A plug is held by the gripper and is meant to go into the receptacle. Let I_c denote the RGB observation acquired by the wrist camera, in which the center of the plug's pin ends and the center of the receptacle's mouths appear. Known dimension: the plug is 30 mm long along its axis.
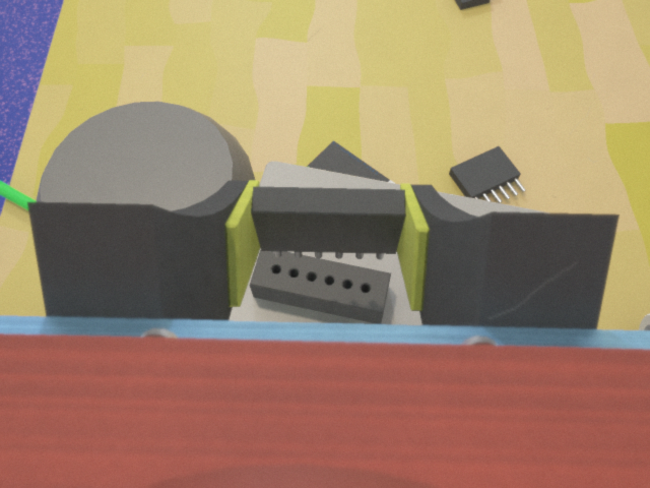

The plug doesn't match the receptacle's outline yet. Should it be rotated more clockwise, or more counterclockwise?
It should be rotated more clockwise.
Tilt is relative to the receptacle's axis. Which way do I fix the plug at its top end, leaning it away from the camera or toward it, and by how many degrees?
Away from the camera, 3.1°
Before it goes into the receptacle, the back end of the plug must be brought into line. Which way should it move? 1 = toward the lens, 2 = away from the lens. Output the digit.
2
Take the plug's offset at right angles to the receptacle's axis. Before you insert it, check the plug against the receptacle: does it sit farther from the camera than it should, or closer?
Closer
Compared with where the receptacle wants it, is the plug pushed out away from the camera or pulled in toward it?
Pulled in
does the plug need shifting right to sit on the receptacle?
no
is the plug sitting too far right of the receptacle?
yes
